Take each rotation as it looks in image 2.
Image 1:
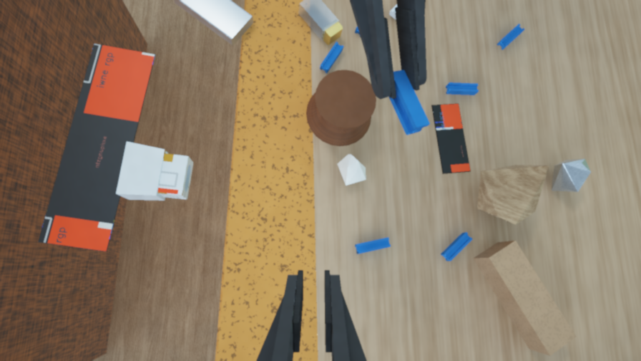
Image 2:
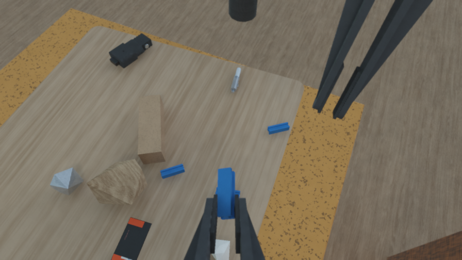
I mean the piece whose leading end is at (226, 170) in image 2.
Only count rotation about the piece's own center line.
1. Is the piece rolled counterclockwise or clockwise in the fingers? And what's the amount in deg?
counterclockwise, 18.8°
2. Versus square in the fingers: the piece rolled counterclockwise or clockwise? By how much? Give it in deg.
counterclockwise, 18.8°
